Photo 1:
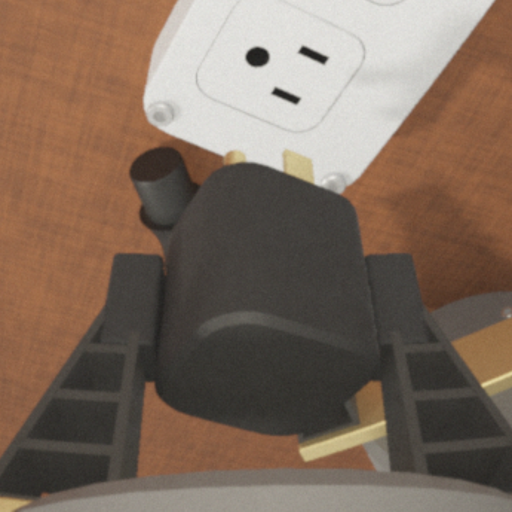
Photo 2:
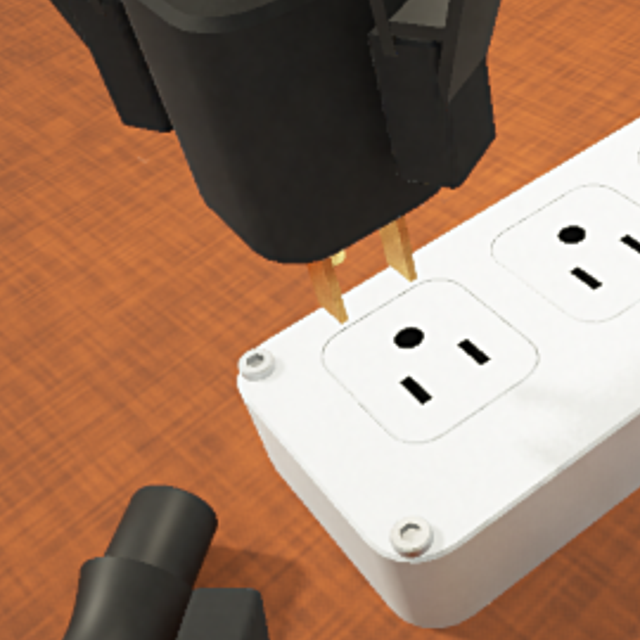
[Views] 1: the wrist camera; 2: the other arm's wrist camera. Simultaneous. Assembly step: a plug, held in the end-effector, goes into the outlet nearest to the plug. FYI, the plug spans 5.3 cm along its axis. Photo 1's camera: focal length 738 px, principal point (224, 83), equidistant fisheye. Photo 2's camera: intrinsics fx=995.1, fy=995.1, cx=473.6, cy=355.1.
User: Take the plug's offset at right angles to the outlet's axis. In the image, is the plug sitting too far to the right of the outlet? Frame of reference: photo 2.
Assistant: No
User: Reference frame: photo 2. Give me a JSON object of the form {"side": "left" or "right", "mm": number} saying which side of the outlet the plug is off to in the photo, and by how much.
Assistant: {"side": "left", "mm": 9}
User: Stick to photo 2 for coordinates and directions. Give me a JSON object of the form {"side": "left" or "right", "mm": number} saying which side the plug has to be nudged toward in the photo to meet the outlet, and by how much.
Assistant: {"side": "right", "mm": 9}
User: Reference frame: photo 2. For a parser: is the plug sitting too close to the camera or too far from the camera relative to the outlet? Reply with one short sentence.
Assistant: It is too close to the camera.
